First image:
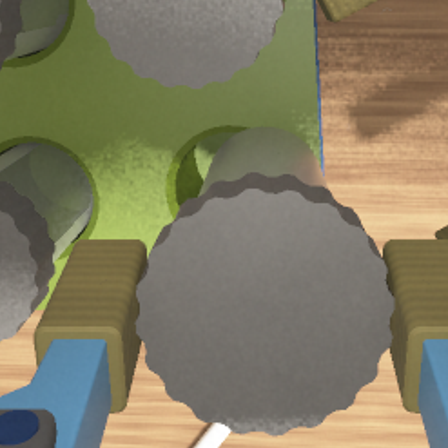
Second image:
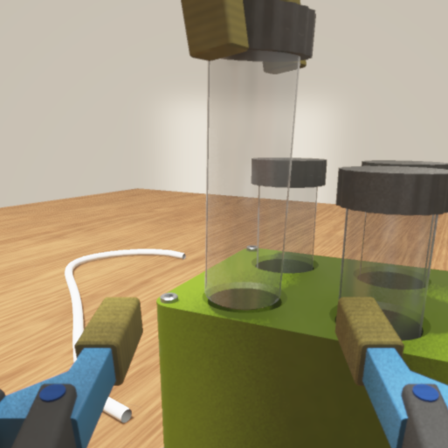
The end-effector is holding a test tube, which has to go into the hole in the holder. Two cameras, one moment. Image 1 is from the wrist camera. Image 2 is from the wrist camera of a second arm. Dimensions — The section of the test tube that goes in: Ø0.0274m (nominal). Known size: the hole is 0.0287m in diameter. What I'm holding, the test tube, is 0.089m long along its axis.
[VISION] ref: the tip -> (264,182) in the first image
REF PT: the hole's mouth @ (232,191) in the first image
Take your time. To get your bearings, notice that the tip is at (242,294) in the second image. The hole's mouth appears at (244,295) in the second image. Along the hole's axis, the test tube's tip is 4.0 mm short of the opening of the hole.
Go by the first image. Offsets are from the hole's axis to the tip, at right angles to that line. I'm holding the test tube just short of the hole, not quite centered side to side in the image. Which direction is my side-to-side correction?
Leftward.

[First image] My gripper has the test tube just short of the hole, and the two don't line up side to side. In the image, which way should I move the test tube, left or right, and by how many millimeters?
Left, 7.1 mm

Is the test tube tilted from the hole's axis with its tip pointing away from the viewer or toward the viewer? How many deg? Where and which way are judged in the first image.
Away, 4°

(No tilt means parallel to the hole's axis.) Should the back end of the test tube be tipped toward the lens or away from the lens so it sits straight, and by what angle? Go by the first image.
Away from the lens, 4°

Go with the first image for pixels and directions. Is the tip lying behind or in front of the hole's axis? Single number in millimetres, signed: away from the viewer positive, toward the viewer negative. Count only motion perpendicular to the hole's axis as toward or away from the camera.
-5.3

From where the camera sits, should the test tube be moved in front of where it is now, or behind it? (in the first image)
behind
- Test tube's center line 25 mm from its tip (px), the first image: (264,206)
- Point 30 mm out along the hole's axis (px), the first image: (219,229)
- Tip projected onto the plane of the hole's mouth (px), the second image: (242,304)
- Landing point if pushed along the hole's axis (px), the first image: (265,178)

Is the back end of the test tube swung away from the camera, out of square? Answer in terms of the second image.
No

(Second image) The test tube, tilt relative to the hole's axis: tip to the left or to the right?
Left

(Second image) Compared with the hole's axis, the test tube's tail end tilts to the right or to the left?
Right

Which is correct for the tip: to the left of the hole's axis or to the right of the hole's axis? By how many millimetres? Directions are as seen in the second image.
Left, 0.8 mm

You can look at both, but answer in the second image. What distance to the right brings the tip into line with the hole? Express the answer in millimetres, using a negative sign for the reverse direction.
+0.8
